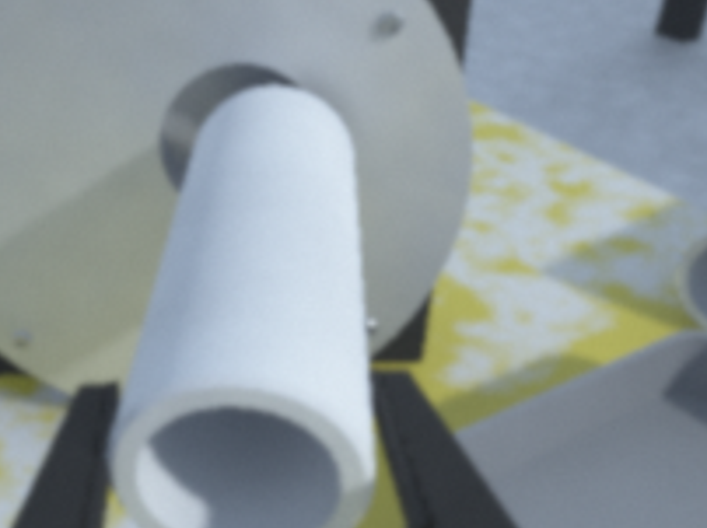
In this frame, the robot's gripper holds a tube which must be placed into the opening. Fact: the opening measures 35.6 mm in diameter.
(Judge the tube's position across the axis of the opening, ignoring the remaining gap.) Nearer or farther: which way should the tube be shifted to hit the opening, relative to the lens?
Nearer
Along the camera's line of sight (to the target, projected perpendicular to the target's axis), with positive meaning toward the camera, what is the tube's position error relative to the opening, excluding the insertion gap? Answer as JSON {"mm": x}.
{"mm": -4.5}
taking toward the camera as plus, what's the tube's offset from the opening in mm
-4.5 mm
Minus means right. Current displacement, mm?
-6.8 mm
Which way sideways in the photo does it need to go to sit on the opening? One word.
left
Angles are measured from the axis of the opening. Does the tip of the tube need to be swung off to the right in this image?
No.
